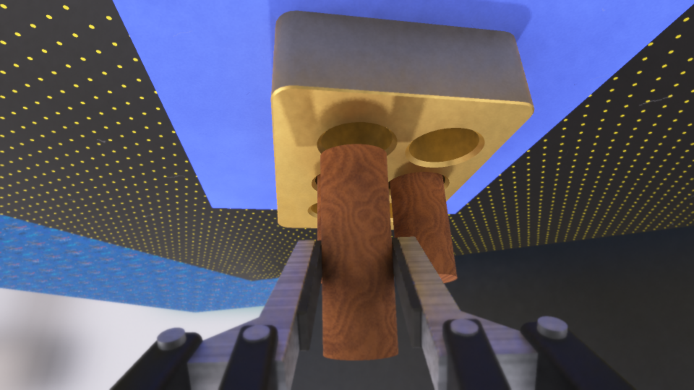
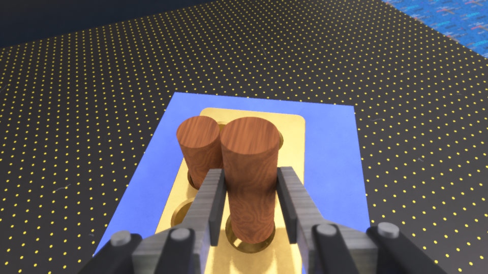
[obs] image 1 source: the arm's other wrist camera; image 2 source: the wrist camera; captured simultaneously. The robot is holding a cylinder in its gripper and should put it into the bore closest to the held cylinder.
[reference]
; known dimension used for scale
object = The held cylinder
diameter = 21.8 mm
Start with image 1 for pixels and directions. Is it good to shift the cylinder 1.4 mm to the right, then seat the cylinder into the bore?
No. Swing the cylinder's rear end 10 deg toward the viewer, pivoting on its tip. Then make that move, and slide it straight in.
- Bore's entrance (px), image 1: (357, 145)
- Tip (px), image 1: (353, 156)
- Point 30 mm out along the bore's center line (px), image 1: (361, 231)
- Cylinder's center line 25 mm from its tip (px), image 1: (356, 232)
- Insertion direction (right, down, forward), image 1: [-0.03, -0.92, 0.40]
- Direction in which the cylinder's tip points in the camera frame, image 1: [-0.03, -0.97, 0.24]
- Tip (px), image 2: (252, 223)
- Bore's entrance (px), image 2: (250, 227)
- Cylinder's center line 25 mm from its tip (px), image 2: (251, 193)
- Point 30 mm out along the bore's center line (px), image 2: (248, 201)
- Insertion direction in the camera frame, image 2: [0.04, 0.64, 0.76]
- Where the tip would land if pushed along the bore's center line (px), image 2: (252, 226)
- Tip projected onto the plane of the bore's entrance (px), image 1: (352, 145)

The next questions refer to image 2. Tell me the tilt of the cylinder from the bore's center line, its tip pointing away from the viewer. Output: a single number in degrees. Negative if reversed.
-10

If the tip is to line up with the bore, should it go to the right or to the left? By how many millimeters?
Left, 1.4 mm

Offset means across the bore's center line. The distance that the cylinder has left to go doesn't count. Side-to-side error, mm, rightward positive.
1.4 mm
